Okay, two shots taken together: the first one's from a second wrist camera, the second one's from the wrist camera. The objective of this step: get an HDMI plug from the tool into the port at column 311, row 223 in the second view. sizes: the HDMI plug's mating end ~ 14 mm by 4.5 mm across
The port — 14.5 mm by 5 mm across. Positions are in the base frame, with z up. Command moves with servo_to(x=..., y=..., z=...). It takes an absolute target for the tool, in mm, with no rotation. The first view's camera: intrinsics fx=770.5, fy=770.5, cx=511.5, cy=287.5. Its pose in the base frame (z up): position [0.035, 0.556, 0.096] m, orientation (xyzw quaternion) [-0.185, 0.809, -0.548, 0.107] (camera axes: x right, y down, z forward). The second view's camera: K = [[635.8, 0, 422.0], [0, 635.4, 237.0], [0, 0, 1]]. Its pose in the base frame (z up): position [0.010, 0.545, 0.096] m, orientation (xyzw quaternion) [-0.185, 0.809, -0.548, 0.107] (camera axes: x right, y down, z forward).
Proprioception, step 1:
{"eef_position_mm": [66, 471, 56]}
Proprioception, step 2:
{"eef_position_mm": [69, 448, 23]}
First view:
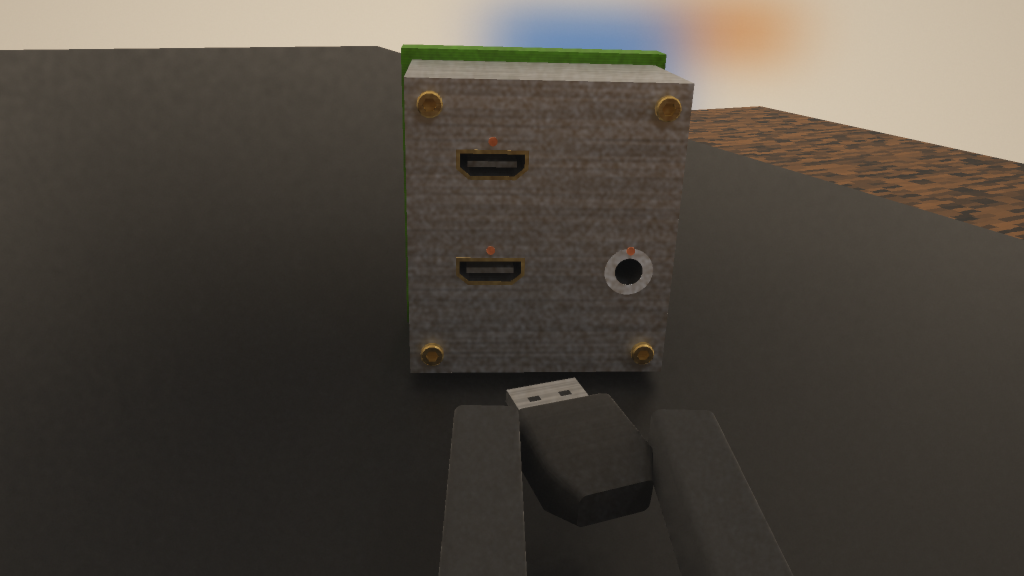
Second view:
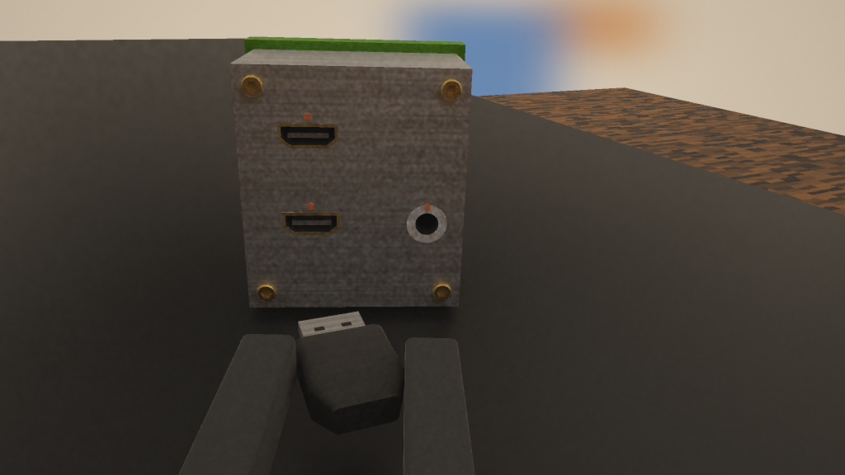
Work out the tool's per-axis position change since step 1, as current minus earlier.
[3, -23, -33]
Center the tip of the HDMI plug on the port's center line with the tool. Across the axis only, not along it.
servo_to(x=76, y=452, z=31)
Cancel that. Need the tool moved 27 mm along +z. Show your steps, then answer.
Now at [69, 448, 23]
Move by [0, 0, 27]
x: 69 + 0 = 69
y: 448 + 0 = 448
z: 23 + 27 = 50
Answer: servo_to(x=69, y=448, z=50)
